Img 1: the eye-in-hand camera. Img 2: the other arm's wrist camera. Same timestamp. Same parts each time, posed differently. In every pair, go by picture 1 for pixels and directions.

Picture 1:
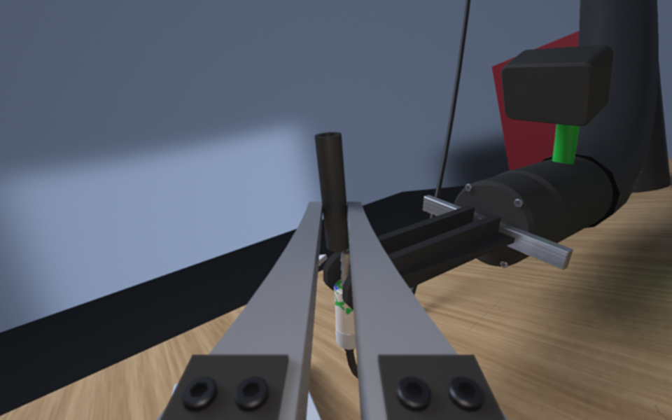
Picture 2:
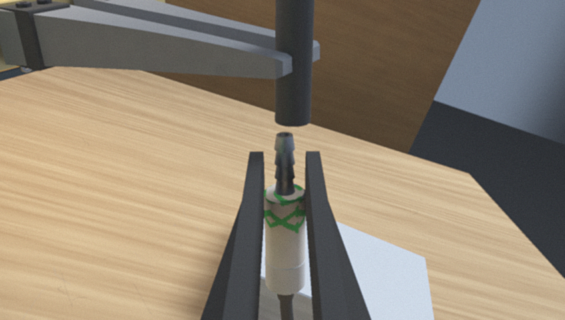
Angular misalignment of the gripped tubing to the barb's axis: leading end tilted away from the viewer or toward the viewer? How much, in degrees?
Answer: 1° away
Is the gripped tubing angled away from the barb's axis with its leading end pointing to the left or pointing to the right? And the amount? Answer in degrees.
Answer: 3° right
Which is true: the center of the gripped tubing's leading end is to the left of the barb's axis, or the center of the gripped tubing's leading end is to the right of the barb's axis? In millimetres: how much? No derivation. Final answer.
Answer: 4.0 mm left
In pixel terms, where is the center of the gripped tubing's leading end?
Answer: (338, 246)
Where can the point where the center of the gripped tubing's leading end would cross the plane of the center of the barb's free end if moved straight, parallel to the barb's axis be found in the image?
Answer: (338, 251)
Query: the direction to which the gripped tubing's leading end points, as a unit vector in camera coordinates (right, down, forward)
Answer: [0.08, 0.91, 0.41]

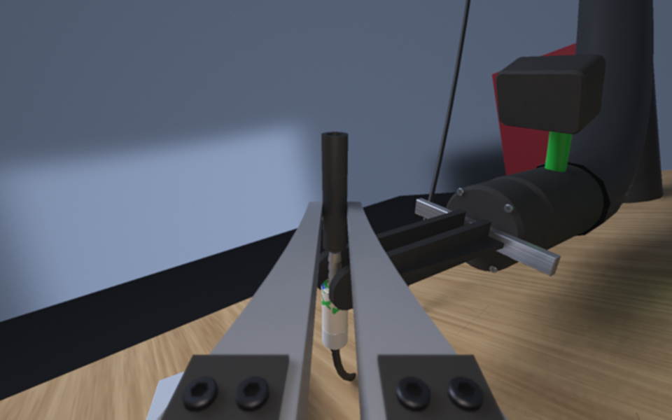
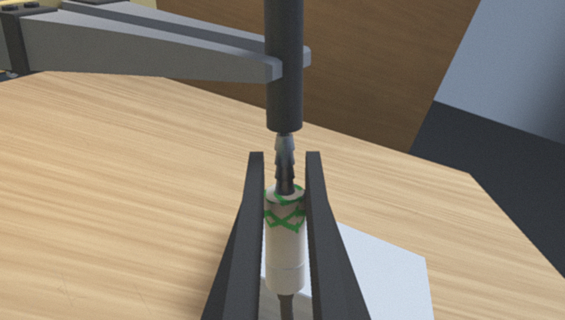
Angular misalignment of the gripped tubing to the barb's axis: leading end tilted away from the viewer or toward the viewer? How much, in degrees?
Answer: 0°
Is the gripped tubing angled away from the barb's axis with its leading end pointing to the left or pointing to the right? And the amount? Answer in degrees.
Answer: 0°
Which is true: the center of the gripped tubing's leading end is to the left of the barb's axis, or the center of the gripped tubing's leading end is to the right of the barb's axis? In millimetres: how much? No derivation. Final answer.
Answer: 0.0 mm
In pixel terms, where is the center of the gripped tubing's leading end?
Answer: (334, 246)
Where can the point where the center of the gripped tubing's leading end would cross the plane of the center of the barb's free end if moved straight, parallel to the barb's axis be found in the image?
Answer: (334, 251)
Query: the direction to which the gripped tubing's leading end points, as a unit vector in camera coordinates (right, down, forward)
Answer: [0.00, 0.92, 0.40]

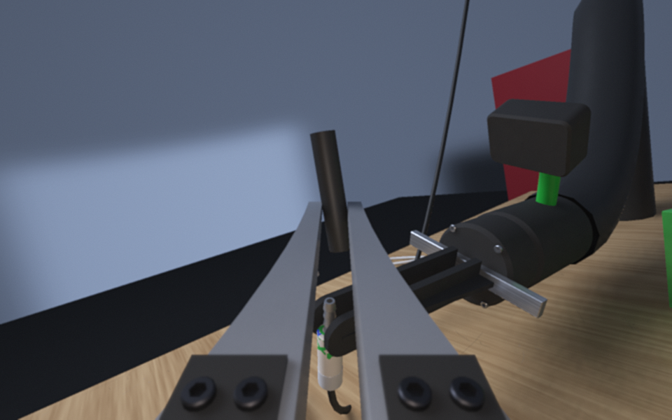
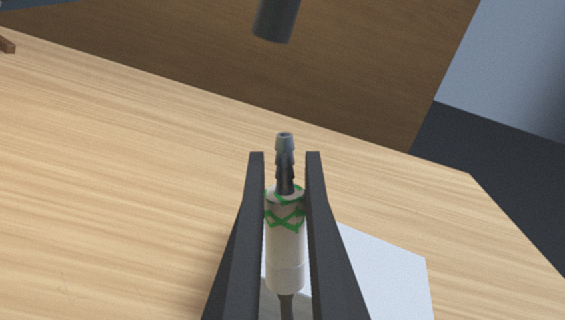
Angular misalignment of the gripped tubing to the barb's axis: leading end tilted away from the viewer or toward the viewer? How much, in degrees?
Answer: 14° toward
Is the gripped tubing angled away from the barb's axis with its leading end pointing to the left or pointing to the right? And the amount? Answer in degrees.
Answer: 9° right
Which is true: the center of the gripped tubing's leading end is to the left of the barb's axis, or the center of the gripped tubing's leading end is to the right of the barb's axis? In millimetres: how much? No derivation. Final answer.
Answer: 5.5 mm right
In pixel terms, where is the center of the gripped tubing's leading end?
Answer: (341, 248)
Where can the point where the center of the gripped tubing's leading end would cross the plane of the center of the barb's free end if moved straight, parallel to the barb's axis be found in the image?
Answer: (340, 302)
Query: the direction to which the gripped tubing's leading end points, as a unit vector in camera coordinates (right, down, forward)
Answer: [0.16, 0.97, 0.16]

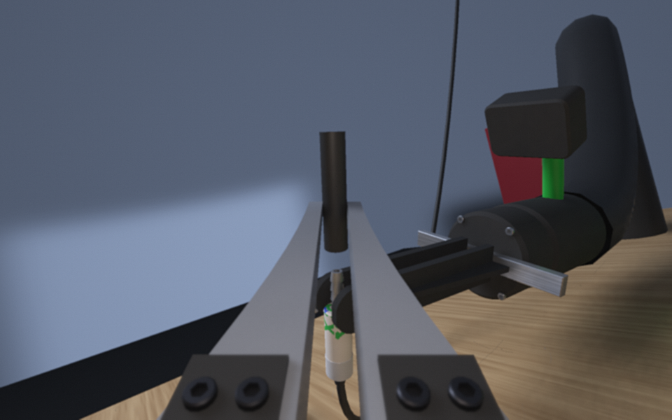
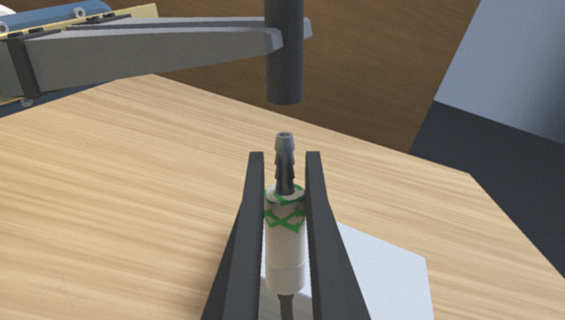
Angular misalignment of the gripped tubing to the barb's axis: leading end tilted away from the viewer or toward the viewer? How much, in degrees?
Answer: 0°
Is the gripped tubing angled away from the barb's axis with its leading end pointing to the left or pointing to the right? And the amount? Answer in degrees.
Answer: 0°
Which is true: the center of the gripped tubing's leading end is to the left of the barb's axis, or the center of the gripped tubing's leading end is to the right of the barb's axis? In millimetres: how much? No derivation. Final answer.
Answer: 0.0 mm
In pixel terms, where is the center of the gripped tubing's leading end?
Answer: (336, 248)
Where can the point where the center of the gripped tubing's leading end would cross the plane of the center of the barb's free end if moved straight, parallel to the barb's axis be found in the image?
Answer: (336, 270)
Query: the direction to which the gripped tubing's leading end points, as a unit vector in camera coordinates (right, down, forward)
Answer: [0.03, 0.97, 0.24]

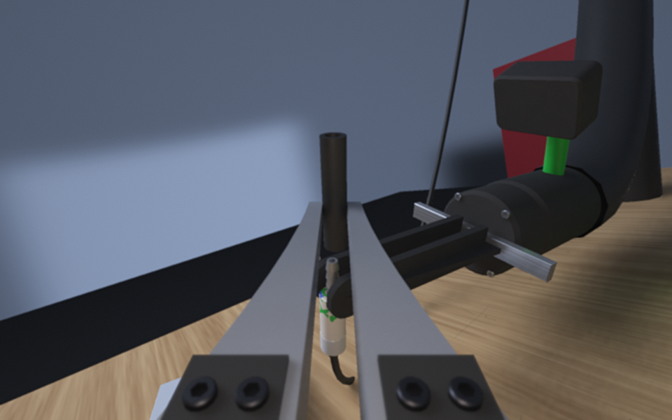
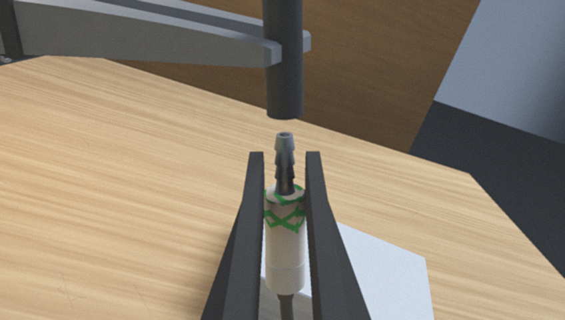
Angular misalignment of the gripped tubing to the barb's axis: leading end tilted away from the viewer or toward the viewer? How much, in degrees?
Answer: 2° away
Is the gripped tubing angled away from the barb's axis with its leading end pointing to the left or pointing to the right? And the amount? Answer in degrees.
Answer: 1° right
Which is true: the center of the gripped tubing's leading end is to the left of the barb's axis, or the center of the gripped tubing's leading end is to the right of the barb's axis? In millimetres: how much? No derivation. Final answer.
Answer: 1.7 mm right
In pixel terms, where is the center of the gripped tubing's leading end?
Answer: (335, 245)
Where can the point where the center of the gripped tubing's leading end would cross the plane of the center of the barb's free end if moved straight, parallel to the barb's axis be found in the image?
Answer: (335, 258)
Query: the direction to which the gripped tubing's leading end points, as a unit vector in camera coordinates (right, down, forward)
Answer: [0.02, 0.90, 0.44]

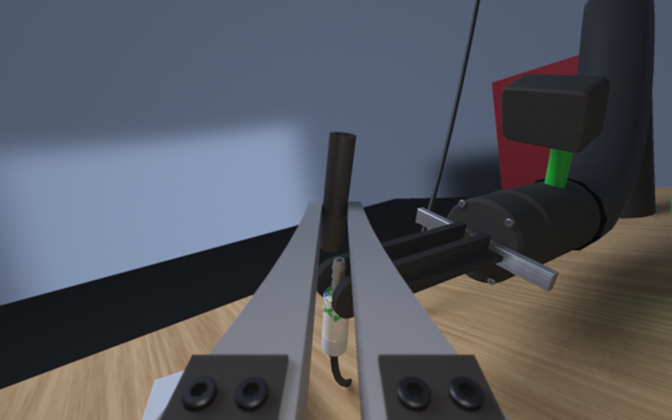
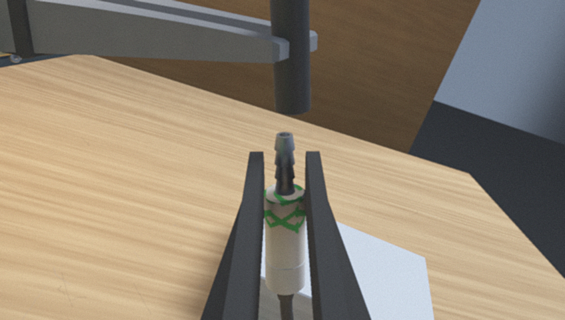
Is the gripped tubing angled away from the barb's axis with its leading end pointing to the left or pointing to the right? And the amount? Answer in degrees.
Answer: 3° left
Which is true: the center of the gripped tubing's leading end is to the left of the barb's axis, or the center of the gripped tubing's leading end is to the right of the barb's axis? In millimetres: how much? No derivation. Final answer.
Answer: 4.4 mm left
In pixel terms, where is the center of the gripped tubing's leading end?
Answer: (330, 246)
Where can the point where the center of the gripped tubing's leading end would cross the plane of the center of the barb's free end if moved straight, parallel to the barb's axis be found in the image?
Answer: (330, 259)
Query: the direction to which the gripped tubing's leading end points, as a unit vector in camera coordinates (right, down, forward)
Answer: [-0.10, 0.91, 0.40]
